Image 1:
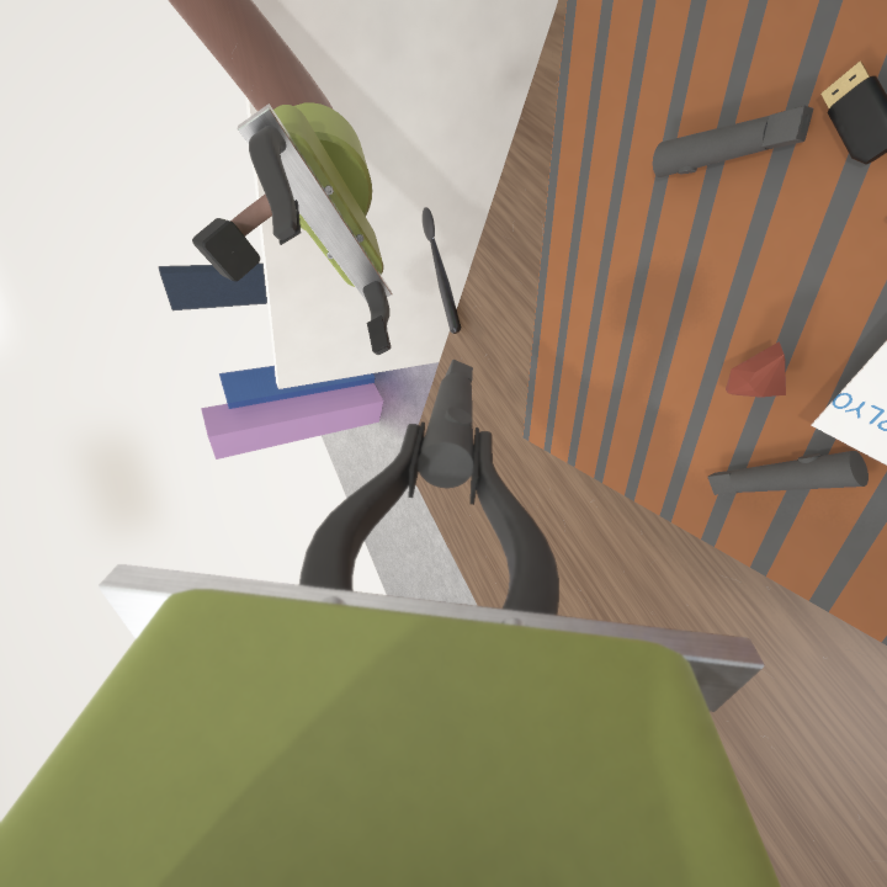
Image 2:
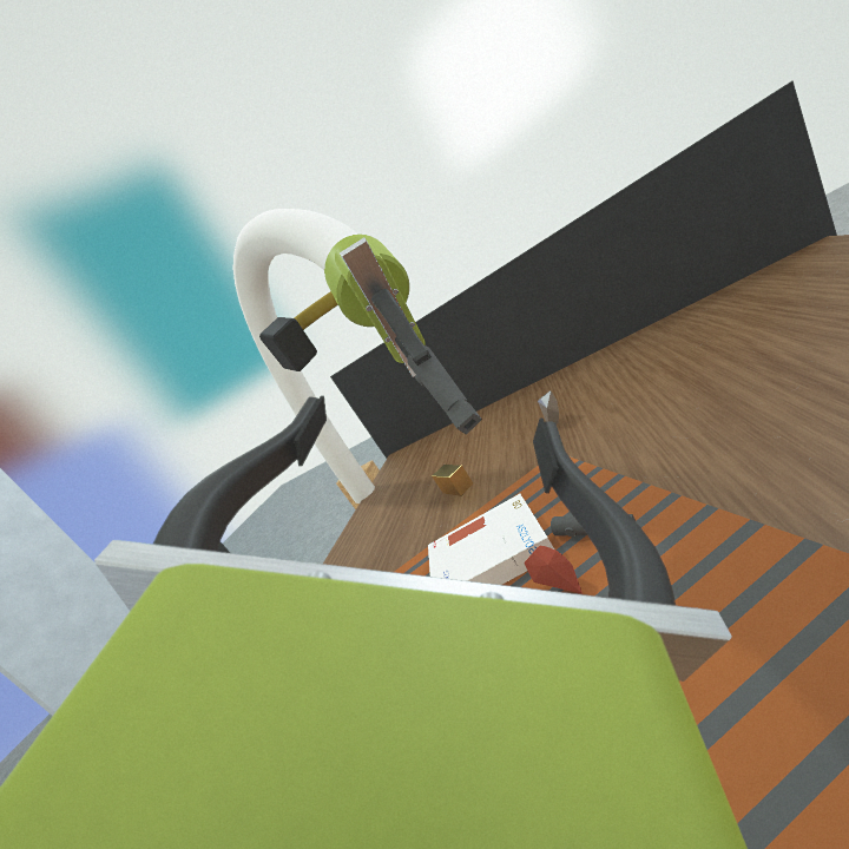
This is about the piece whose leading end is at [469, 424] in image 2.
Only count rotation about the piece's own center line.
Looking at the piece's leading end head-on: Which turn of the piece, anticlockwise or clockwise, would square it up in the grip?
clockwise

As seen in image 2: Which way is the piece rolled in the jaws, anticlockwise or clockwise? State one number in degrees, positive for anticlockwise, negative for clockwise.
+18

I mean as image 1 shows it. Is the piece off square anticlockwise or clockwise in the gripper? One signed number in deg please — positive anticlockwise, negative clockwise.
-18

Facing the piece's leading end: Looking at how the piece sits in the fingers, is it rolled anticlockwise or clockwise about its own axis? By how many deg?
anticlockwise, 18°
